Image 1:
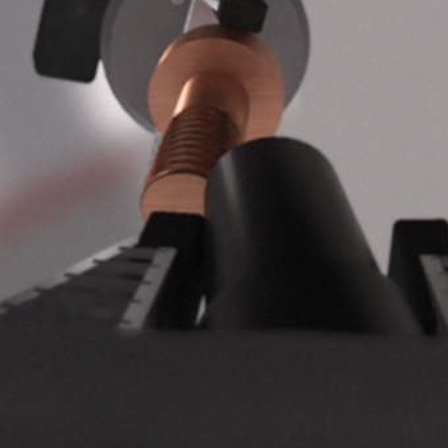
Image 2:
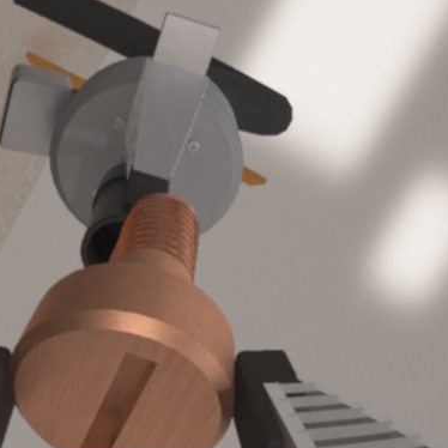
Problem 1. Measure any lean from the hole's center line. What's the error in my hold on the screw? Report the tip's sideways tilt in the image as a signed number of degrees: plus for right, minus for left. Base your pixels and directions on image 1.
-7°
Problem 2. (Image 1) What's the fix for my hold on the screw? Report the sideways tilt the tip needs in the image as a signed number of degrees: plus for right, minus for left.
7°
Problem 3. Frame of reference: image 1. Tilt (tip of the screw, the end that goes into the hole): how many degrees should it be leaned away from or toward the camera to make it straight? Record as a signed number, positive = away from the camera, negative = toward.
-4°
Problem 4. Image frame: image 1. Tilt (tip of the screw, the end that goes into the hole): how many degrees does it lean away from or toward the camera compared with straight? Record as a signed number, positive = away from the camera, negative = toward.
4°
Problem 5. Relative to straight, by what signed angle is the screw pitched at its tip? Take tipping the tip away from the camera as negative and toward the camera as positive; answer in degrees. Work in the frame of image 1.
-4°
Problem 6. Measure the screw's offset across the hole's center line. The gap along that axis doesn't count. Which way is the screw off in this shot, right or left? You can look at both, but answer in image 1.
It's off to the left.
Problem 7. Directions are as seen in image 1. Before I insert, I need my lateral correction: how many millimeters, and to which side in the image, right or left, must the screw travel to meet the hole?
16 mm, right
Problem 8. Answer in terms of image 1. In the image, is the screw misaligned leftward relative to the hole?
Yes
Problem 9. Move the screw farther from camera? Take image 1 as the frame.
No
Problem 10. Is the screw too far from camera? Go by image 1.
Yes
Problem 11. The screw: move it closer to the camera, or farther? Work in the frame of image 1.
Closer
